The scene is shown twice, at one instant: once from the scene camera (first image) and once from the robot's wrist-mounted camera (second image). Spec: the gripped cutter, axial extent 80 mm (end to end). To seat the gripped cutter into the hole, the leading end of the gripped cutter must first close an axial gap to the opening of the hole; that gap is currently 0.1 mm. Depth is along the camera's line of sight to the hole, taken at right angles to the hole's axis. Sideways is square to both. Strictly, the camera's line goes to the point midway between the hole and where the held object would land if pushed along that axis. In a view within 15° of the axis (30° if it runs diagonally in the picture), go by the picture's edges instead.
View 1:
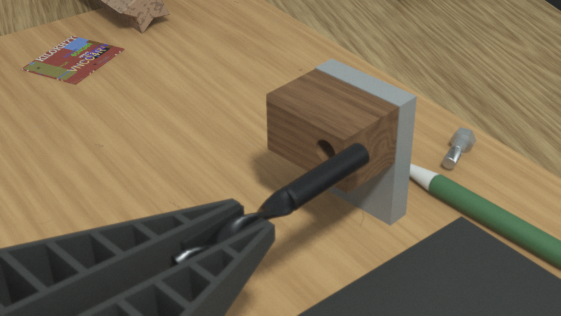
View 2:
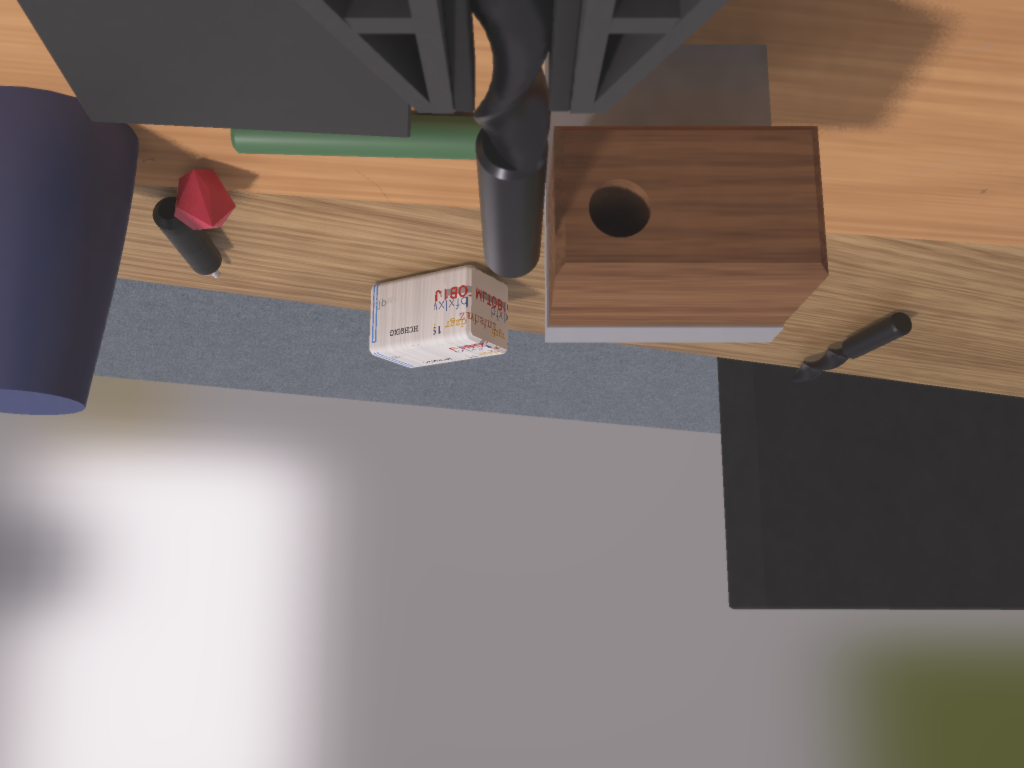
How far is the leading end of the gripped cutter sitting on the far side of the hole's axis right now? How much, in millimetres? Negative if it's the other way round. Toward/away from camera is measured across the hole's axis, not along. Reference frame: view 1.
-16.6
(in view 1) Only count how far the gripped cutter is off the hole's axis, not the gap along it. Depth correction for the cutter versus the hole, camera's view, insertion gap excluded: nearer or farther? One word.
farther
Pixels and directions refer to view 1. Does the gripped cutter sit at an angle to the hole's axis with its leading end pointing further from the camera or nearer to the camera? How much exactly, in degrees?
0°
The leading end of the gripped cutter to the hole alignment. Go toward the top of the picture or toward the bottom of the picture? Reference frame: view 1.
Up
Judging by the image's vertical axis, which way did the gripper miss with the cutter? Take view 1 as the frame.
Down
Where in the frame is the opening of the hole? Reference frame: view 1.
(325, 151)
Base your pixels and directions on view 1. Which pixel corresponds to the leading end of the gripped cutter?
(361, 153)
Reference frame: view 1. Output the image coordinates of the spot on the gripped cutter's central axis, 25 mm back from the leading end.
(311, 185)
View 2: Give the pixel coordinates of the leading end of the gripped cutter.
(511, 253)
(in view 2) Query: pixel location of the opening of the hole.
(619, 208)
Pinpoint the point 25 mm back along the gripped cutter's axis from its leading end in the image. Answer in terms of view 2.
(511, 183)
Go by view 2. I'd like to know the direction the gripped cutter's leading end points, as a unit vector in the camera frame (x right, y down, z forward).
[0.00, 0.22, 0.97]
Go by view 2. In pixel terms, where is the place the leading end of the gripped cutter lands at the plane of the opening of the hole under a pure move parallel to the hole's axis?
(511, 253)
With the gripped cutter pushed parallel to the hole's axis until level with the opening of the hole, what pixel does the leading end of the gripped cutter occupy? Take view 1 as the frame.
(361, 153)
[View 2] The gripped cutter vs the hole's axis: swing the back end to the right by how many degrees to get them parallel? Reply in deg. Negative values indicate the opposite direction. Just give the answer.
0
